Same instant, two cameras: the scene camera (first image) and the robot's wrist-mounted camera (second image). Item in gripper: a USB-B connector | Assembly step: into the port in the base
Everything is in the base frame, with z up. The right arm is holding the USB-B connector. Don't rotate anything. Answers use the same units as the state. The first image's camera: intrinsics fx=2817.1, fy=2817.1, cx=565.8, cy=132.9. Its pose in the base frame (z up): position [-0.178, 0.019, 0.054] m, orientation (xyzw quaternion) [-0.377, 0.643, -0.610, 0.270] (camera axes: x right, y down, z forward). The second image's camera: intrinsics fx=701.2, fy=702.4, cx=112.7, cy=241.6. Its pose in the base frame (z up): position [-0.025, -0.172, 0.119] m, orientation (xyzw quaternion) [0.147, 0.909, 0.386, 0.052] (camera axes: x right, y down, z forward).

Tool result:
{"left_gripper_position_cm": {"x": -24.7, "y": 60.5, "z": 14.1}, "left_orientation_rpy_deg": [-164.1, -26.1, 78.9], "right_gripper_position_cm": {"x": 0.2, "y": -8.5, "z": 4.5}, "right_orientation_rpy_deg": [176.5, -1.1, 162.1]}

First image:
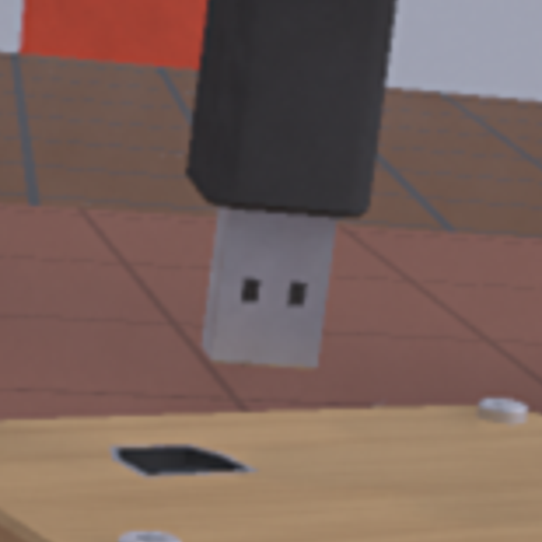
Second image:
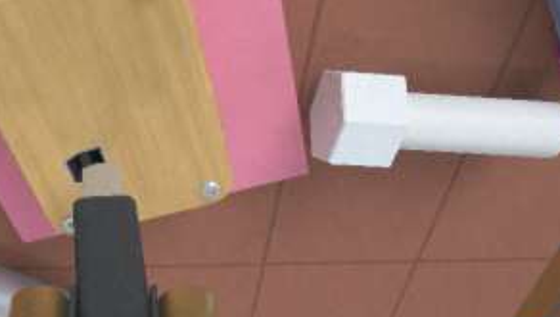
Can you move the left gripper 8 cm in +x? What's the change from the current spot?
{"x": 8.0, "y": 0.0, "z": 0.0}

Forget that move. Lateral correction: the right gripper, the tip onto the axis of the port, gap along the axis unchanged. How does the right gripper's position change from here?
{"x": 0.4, "y": 0.4, "z": 0.0}
